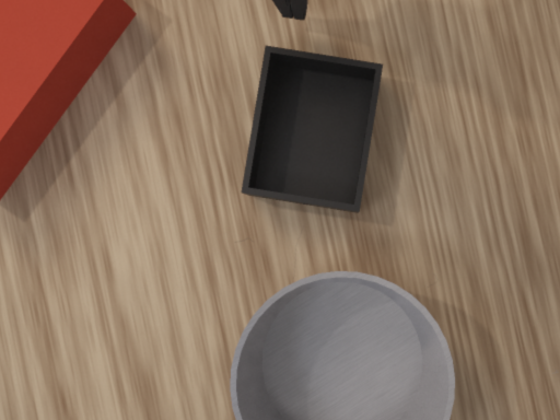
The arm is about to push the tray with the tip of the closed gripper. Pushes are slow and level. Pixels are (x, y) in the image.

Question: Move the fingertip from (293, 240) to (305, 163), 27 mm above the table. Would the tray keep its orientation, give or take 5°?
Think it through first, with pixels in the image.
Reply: In the image, it goes mostly up.
The center of mass is at (313, 133). Projected to the push's height, it's at (312, 129).
The push's line passes through the center of mass.
Pushing up, through the center of mass, slides it with almost no turn.
Answer: Yes.
